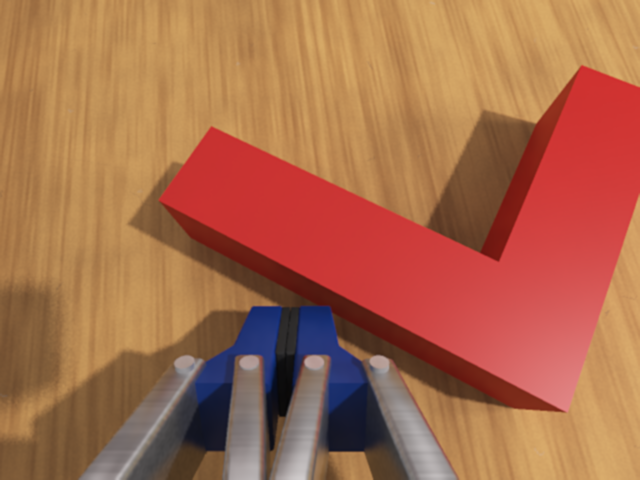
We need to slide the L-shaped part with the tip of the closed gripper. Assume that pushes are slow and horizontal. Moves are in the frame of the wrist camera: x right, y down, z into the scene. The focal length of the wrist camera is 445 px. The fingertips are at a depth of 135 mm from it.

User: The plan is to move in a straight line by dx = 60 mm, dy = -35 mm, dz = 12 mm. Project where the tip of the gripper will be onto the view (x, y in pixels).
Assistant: (476, 221)

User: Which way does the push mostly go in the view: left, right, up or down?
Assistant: right

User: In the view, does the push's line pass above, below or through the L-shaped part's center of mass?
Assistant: Through it

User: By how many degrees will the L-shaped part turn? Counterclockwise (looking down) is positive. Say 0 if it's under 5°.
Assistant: 0

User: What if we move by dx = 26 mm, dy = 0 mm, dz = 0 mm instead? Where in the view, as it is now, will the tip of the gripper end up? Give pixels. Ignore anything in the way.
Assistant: (378, 336)
